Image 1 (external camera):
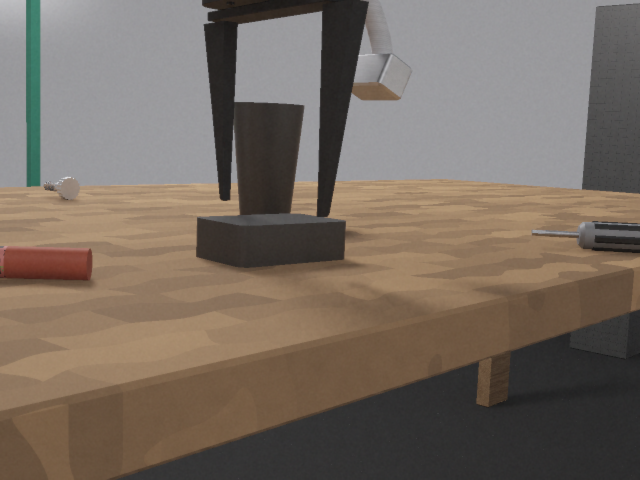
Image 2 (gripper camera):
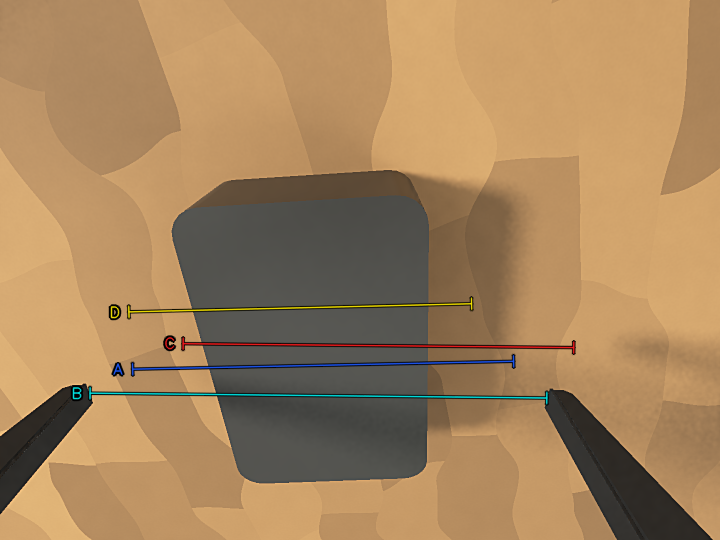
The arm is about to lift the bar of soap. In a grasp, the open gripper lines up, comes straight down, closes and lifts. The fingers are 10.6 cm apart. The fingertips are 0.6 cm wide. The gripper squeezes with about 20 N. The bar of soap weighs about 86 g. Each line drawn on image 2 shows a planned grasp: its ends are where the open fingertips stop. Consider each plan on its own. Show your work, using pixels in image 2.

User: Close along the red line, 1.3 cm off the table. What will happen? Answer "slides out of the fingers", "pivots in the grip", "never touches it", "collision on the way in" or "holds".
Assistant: Open fingertips: [183, 343] and [573, 347]
Way in: clear.
The fingers overlap it by 1.1 cm from their tips.
Width at the pads: 5.3 cm
Once gripped, the pads press on it head-on.
Weight: about 86 g
Center of mass: [322, 337], 0.3 cm horizontally from the middle of where it's gripped
The pads can hold that.
Answer: holds

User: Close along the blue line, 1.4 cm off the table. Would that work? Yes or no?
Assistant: Open fingertips: [132, 369] and [513, 361]
Way in: clear.
The fingers overlap it by 1.1 cm from their tips.
Width at the pads: 5.3 cm
Once gripped, the pads press on it head-on.
Weight: about 86 g
Center of mass: [322, 337], 0.8 cm horizontally from the middle of where it's gripped
The pads can hold that.
Answer: Yes
